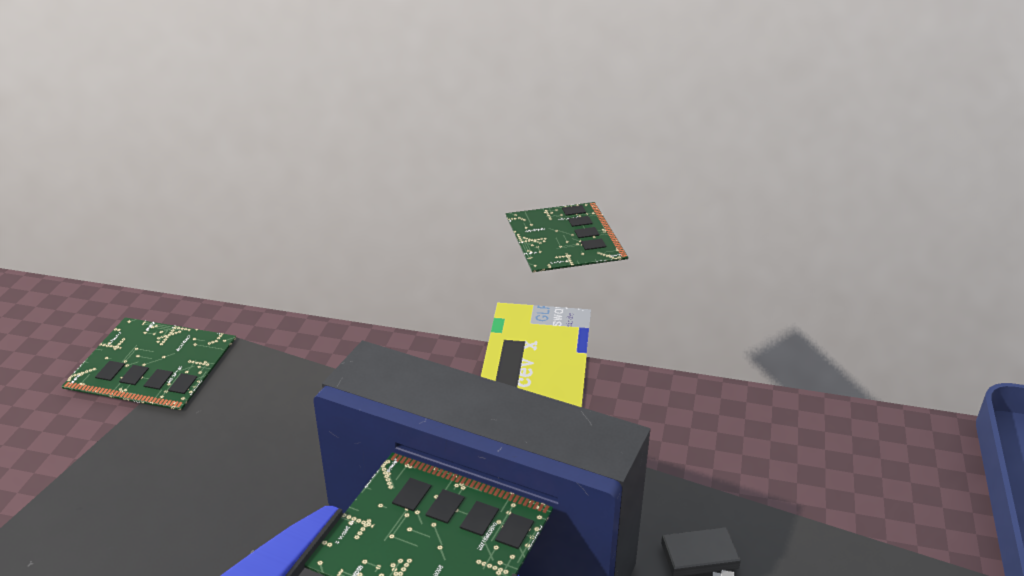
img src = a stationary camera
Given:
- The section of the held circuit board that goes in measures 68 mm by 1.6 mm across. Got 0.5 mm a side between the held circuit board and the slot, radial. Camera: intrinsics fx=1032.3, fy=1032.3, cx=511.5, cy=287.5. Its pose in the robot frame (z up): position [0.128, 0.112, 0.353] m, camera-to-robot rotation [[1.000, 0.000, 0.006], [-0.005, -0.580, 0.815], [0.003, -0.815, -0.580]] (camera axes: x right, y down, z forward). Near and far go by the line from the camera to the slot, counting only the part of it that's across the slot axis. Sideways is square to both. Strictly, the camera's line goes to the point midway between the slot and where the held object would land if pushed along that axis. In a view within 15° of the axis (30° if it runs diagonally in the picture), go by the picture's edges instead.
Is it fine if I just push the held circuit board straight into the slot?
Yes. It's lined up and straight, so push it straight in.

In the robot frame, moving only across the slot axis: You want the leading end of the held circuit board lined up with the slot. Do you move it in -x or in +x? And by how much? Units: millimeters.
-x, 0.4 mm

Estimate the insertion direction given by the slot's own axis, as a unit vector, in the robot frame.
[0.42, 0.91, 0.00]

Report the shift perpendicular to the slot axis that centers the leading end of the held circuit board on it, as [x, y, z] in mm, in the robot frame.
[-0.4, 0.2, 0.1]

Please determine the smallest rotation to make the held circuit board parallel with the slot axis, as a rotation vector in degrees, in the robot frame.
[0, 0, 0]

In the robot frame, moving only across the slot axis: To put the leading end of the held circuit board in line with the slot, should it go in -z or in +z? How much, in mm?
+z, 0.1 mm
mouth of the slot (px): (474, 472)
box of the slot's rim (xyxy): [396, 443, 556, 502]
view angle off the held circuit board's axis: 52 deg
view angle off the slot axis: 52 deg
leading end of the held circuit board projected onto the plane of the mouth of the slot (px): (475, 472)
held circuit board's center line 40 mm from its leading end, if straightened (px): (419, 555)
